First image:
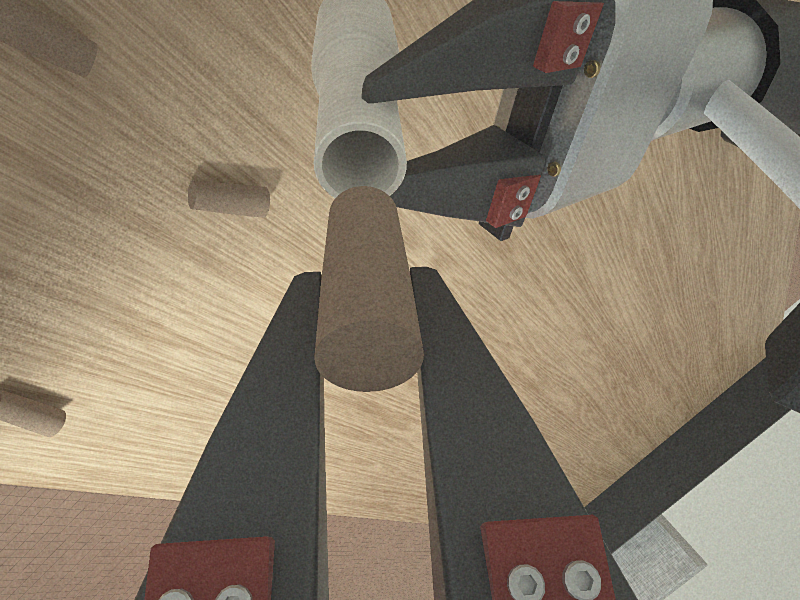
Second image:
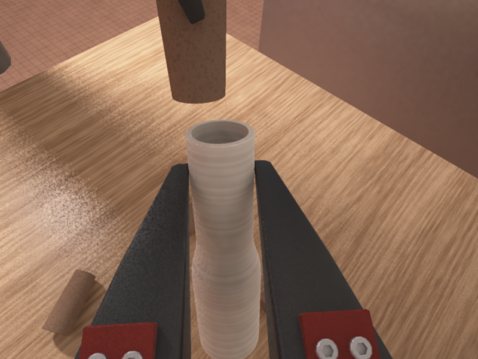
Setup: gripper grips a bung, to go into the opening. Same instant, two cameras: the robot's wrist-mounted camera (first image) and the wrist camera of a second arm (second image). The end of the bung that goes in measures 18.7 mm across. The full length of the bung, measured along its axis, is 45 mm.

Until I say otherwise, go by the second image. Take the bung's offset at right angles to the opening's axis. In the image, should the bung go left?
No
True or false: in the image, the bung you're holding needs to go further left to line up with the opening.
False
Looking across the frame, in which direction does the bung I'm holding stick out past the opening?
To the left.
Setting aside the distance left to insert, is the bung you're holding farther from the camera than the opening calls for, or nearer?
Nearer
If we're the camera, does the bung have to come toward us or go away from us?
away from us
